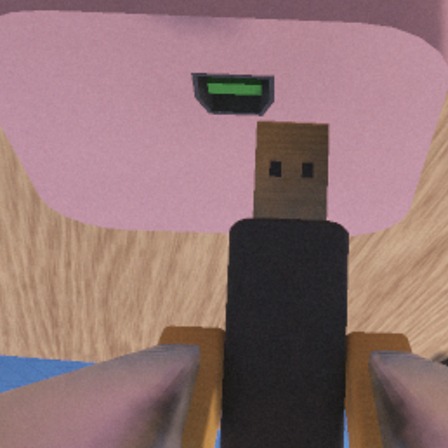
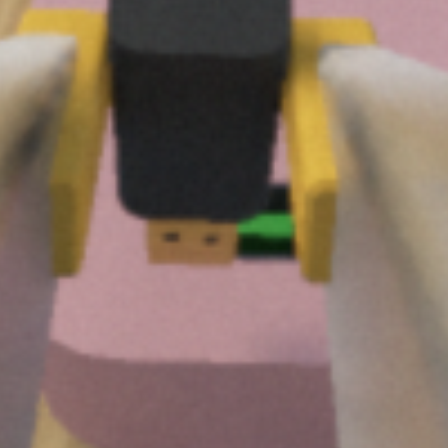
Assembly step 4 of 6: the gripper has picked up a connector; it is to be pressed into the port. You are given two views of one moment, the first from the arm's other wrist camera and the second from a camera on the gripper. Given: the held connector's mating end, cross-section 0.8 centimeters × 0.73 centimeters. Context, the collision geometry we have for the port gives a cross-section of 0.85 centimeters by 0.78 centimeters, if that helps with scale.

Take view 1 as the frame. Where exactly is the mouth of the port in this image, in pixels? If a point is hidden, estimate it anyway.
[234, 95]
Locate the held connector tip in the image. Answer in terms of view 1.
[292, 136]
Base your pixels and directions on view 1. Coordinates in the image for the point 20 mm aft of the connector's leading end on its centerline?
[286, 305]
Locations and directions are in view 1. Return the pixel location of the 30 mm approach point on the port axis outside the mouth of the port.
[224, 334]
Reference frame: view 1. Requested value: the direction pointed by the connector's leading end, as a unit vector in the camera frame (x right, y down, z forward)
[0.03, -0.99, 0.16]
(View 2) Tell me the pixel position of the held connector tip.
[191, 231]
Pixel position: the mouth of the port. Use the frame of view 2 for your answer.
[262, 220]
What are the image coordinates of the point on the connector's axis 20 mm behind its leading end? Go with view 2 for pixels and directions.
[195, 118]
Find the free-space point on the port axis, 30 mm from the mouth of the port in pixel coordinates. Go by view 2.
[283, 61]
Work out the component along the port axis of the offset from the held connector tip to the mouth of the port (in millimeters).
8
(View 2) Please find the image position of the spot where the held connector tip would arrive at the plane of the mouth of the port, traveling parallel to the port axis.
[190, 265]
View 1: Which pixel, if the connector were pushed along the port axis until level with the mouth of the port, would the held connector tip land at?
[294, 73]
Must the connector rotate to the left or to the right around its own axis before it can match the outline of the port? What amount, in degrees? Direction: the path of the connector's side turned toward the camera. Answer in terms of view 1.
0°
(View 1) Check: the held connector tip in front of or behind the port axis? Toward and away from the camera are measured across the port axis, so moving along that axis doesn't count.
in front
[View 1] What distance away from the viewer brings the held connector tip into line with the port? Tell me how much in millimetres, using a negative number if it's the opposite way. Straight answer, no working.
5
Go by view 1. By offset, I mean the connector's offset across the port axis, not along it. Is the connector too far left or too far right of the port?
right
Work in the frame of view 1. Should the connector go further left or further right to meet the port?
left
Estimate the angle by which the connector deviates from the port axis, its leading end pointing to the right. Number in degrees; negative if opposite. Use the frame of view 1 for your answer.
0
